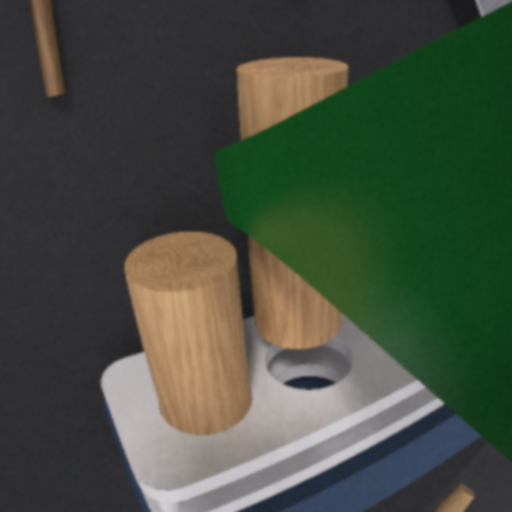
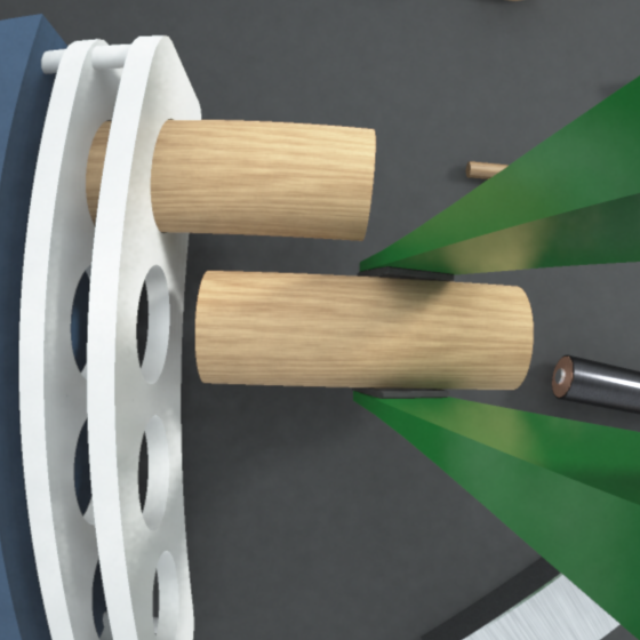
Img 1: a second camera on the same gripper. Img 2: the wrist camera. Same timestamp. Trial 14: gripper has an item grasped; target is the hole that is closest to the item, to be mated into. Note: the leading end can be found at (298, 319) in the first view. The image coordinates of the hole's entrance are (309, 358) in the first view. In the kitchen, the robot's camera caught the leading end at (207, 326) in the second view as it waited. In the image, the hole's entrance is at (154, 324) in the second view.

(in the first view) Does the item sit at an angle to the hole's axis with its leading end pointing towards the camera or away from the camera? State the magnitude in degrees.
0°
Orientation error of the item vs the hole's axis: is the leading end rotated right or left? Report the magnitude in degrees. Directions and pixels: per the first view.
0°
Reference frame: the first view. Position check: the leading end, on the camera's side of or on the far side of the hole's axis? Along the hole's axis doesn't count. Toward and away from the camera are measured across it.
Far side
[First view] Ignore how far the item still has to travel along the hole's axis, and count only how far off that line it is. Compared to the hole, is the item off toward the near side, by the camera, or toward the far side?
Toward the far side, 4.9 mm.
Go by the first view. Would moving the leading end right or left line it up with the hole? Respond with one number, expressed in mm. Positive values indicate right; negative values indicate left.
2.8
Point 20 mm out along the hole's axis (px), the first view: (308, 306)
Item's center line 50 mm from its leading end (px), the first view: (294, 159)
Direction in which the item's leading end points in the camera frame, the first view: [0.00, 0.91, 0.42]
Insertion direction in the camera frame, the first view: [0.00, 0.91, 0.41]
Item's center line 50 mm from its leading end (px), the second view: (420, 334)
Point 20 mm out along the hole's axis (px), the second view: (241, 327)
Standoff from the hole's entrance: 11.2 mm
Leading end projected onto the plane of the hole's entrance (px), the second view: (161, 325)
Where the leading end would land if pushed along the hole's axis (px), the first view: (299, 347)
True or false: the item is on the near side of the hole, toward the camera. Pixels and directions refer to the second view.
False
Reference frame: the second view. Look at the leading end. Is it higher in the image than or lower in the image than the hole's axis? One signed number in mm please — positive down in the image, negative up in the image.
0.1
